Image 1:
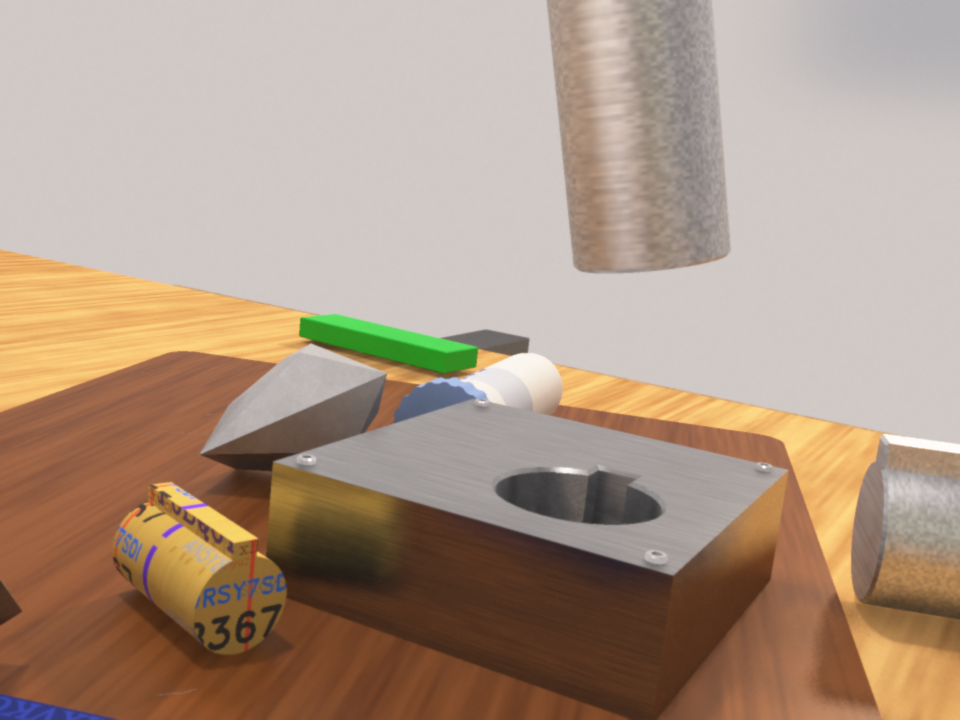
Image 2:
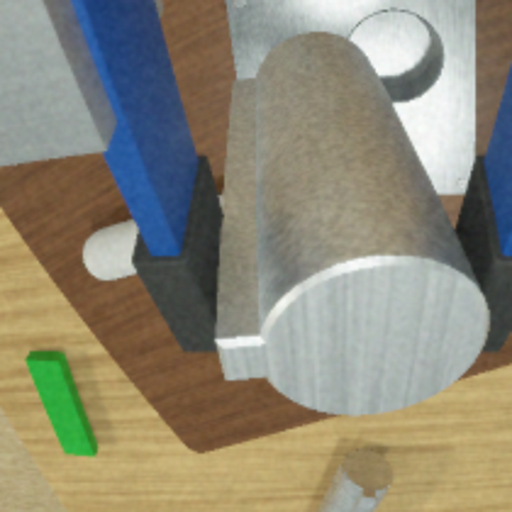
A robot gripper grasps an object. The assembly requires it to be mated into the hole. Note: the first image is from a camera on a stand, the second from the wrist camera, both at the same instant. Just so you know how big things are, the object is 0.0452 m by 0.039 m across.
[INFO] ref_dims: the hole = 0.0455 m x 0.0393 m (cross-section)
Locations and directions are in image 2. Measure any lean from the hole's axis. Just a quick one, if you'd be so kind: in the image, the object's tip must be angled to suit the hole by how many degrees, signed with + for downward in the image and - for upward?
+11°
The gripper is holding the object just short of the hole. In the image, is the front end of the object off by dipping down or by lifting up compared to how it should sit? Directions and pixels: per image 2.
up
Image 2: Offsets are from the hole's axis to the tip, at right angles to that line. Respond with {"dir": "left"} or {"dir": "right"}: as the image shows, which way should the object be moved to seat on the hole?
{"dir": "right"}
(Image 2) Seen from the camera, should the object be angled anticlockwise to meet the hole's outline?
Yes
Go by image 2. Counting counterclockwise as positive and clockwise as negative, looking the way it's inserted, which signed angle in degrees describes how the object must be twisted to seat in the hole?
4°
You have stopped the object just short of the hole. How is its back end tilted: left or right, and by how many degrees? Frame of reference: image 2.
Right, 7°
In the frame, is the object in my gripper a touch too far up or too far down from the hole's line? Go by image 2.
down
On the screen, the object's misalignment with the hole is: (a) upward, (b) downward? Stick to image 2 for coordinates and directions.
(b) downward
